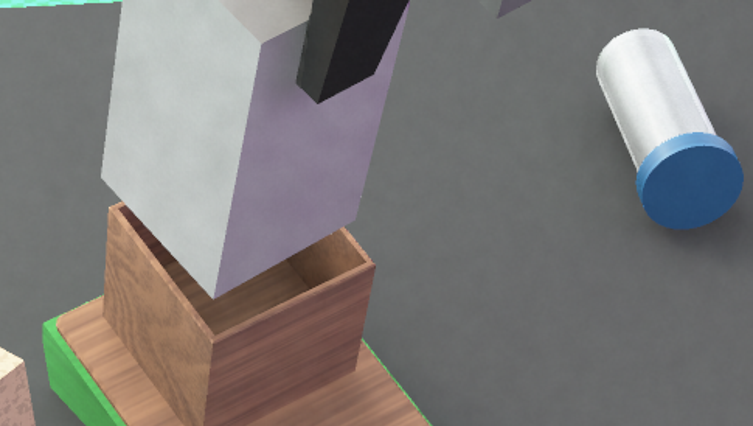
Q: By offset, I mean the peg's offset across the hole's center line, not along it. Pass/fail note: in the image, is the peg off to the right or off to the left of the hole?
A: Off to the left
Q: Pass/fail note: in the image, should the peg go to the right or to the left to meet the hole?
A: To the right
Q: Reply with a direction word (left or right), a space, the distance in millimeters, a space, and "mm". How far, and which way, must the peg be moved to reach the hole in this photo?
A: right 4 mm
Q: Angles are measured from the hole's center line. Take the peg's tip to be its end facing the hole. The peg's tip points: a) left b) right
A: a
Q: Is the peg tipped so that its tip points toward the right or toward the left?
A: Its tip points toward the left.
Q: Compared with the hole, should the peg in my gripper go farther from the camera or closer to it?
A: It should go farther from the camera.
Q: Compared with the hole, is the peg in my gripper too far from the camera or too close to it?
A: It's too close to the camera.
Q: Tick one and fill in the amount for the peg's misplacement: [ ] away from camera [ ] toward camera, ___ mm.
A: Toward camera, 8 mm
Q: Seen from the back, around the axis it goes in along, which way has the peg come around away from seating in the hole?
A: Counterclockwise
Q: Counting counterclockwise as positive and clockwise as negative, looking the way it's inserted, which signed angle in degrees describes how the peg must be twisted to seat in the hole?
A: -5°
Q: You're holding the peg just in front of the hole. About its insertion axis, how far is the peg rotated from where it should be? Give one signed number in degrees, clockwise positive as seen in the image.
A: -5°
